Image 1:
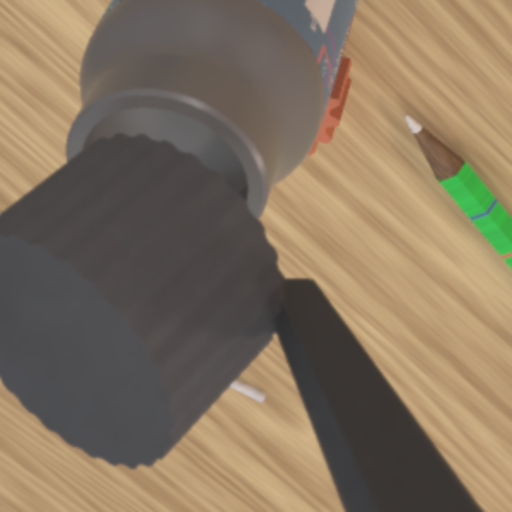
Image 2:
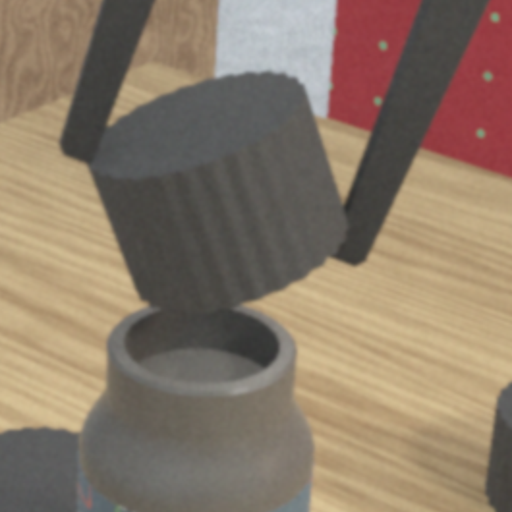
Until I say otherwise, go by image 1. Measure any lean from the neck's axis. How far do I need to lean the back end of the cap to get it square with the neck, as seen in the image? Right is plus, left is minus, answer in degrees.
20.4°

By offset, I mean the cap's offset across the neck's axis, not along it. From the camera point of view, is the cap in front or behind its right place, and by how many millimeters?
In front, 4.1 mm

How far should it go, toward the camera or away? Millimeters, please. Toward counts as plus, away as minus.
-4.1 mm

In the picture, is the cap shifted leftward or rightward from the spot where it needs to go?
It's shifted rightward.
